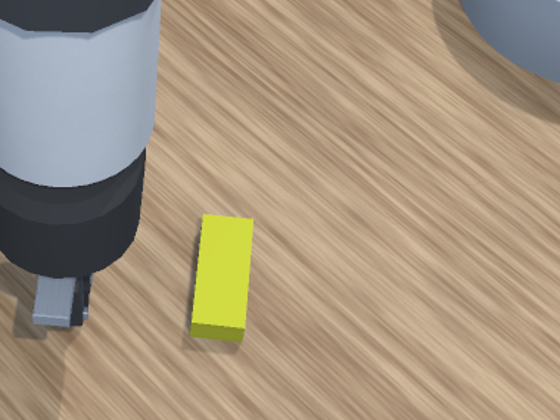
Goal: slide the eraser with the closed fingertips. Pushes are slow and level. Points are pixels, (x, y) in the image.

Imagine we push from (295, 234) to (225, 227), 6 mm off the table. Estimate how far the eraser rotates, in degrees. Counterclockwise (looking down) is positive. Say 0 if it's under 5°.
31
